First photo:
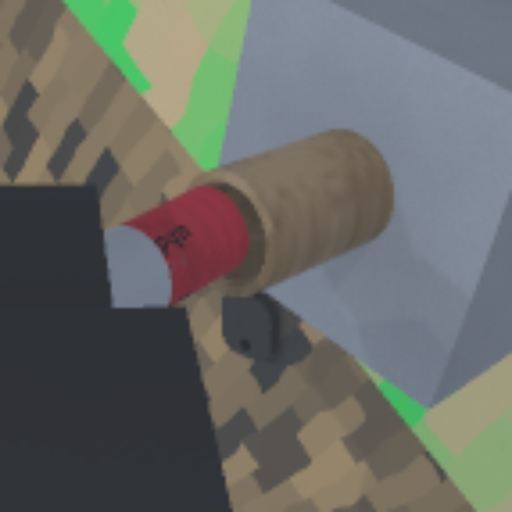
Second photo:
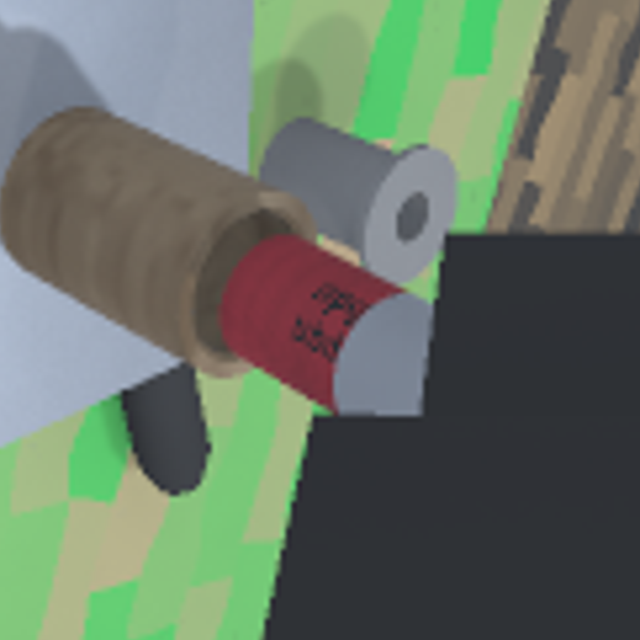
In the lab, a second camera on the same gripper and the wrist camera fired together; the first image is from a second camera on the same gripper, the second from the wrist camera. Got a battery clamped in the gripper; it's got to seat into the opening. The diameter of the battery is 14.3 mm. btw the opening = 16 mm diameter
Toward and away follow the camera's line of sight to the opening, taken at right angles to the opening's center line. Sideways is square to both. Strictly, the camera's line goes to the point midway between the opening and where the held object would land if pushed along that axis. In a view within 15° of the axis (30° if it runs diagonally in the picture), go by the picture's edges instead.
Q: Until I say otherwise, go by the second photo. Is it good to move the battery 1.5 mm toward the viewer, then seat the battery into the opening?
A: No. Swing the battery's rear end 7 degrees away from the viewer, pivoting on its tip. Then make that move, and slide it straight in.
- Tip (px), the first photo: (214, 228)
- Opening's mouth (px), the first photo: (225, 234)
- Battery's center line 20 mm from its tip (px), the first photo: (126, 276)
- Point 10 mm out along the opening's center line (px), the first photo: (179, 251)
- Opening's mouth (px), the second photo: (251, 285)
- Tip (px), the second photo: (270, 297)
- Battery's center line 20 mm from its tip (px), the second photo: (400, 368)
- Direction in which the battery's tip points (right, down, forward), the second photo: [-0.75, -0.25, 0.62]
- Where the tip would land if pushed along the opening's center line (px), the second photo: (258, 291)
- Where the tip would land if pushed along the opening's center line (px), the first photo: (222, 225)
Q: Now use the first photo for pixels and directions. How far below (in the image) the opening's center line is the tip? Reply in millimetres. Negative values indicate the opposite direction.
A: -1.6
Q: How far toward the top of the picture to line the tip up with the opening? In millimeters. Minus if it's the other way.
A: -1.6
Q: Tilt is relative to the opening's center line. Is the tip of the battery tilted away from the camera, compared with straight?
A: Yes
